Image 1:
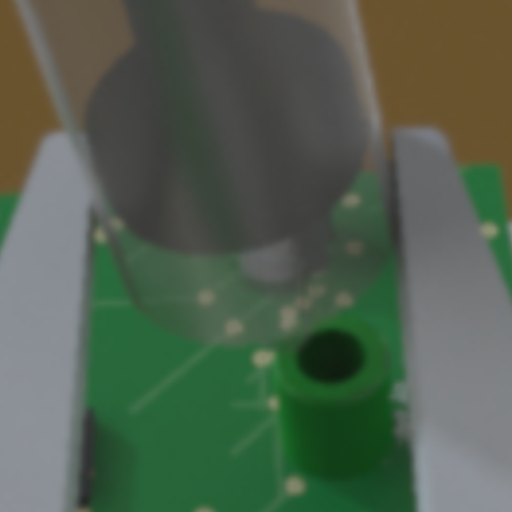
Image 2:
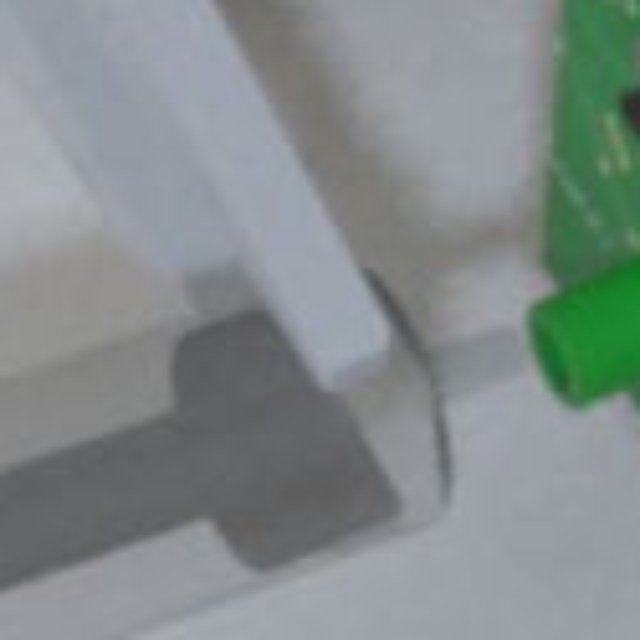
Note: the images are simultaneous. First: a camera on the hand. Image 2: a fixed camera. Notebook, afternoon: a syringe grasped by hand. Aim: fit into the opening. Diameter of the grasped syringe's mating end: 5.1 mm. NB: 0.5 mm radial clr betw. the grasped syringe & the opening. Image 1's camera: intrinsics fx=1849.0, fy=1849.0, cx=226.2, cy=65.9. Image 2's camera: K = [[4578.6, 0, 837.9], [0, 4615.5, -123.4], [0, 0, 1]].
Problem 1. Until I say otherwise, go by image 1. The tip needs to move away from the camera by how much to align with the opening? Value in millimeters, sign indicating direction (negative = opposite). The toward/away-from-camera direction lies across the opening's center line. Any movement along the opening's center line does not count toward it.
0
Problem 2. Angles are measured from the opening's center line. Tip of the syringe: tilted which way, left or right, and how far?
7° to the right
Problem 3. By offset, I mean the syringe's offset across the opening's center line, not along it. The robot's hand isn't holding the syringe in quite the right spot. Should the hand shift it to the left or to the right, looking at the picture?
It should shift it to the right.
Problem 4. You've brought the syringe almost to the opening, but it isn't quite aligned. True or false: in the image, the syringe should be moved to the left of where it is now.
False
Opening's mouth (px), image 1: [331, 356]
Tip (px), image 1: [286, 335]
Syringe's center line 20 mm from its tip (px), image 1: [237, 167]
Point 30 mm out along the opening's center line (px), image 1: [310, 92]
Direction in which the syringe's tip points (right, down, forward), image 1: [0.21, 0.74, 0.65]
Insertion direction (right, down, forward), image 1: [0.09, 0.75, 0.65]
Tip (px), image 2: [519, 348]
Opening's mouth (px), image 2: [551, 358]
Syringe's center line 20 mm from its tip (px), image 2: [306, 423]
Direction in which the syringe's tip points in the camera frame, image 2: [0.84, -0.26, 0.48]
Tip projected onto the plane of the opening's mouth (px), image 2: [552, 333]
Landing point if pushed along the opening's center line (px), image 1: [288, 360]
